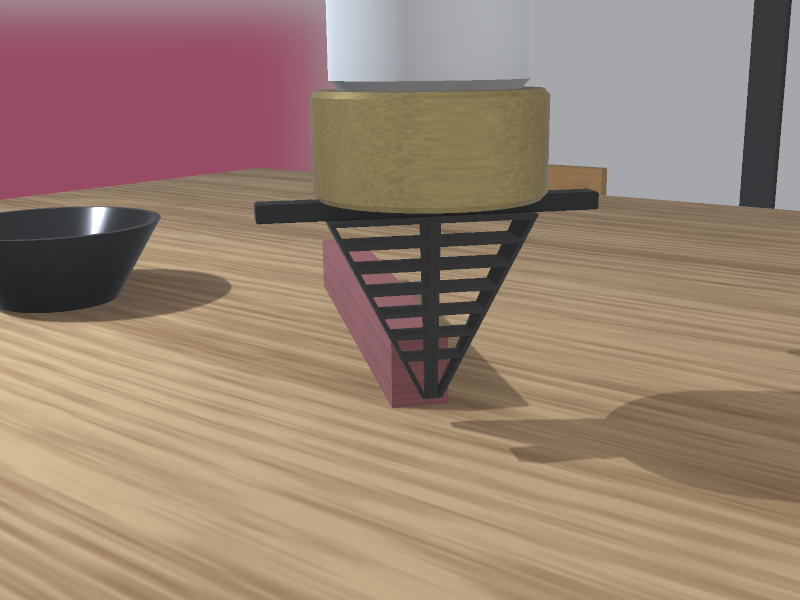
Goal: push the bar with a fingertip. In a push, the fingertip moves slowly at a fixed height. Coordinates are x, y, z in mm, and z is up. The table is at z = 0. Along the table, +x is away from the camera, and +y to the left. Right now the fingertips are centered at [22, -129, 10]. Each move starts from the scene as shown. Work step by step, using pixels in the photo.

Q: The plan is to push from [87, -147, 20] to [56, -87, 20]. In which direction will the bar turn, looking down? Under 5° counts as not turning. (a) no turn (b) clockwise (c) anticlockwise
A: Center of mass: [372, 304]
Path: [471, 317] to [317, 340]
Looking along the push, its line passes 64 mm left of the center of mass.
Pushing on the left turns it clockwise.
Answer: b

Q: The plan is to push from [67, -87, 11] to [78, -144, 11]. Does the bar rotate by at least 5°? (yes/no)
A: Center of mass: [372, 304]
Path: [319, 355] to [464, 345]
Looking along the push, its line passes 66 mm right of the center of mass.
Pushing on the right turns it counterclockwise.
Answer: yes
